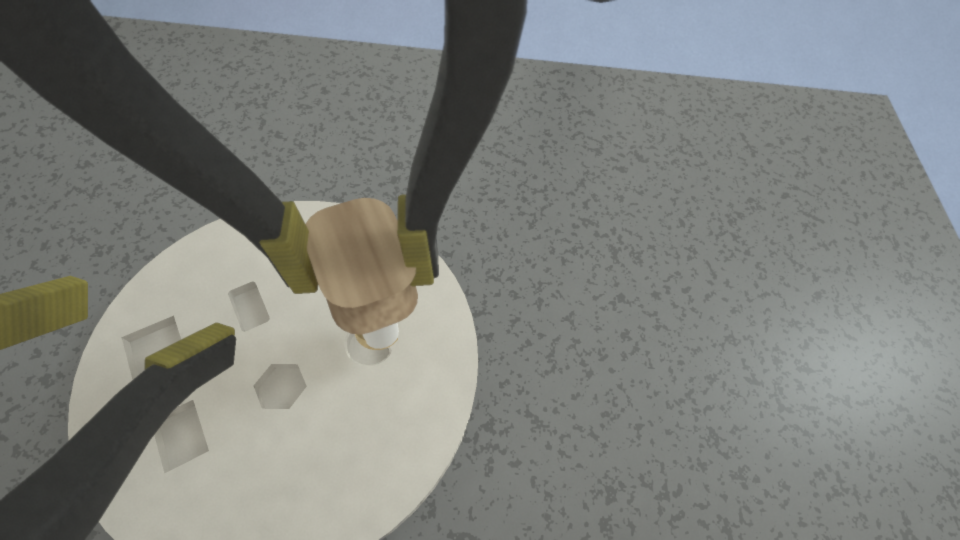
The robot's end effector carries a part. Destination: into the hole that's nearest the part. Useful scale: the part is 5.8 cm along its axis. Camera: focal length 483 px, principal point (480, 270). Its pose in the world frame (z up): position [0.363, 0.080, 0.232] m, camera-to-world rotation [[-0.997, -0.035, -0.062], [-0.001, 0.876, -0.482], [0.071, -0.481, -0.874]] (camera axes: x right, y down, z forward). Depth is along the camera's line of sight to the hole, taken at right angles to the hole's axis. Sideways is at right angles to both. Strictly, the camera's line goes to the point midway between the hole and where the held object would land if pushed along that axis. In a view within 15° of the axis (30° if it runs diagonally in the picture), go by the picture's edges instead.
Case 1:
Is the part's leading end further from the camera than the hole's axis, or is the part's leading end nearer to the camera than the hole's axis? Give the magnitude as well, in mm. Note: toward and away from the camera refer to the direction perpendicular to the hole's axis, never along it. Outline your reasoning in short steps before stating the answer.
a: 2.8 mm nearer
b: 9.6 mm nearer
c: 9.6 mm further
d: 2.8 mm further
Tip at (378, 328), hole at (369, 342)
Gap along the axis ≈ 17.3 mm
Pushed straight in, it lands at (383, 343)
Its miss has a component of 6.1 px nearer to the camera
Scale that way ≈ 2.18 px/mm
Offset = 6.1 / 2.18 = 2.8 mm
So: a

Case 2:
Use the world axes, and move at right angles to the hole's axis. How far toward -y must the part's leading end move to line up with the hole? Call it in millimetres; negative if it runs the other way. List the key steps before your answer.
Move to the right ≈ -5.0 mm, along [-0.92, -0.39, 0.00]
Move further from the camera ≈ 2.8 mm, along [0.39, -0.92, 0.00]
y: -5.0 × -0.39 + 2.8 × -0.92 = -0.6 mm
So: 0.6

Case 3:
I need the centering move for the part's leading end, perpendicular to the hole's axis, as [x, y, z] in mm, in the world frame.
[5.7, -0.6, 0.0]

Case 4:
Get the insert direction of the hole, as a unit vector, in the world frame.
[0.00, 0.00, -1.00]

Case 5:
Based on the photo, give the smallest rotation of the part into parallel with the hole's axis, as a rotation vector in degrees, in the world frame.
[-2, 1, 0]

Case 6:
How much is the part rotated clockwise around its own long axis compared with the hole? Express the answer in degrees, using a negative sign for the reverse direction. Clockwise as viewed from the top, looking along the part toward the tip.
5

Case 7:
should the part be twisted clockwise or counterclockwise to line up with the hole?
counterclockwise

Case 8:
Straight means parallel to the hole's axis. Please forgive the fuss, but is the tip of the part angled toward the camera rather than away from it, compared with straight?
Yes

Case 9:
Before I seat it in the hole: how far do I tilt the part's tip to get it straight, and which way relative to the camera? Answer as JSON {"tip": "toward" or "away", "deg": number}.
{"tip": "away", "deg": 2}

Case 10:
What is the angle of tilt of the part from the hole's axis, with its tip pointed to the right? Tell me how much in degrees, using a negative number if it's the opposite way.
-1

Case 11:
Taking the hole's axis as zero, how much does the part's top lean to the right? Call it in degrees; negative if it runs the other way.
1

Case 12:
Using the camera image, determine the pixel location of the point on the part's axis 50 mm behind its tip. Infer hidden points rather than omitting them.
(362, 262)

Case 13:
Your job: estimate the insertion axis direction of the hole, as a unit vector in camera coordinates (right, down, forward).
[-0.07, 0.48, 0.87]

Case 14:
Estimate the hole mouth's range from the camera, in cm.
21.4 cm

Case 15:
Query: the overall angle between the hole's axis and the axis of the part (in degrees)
2°
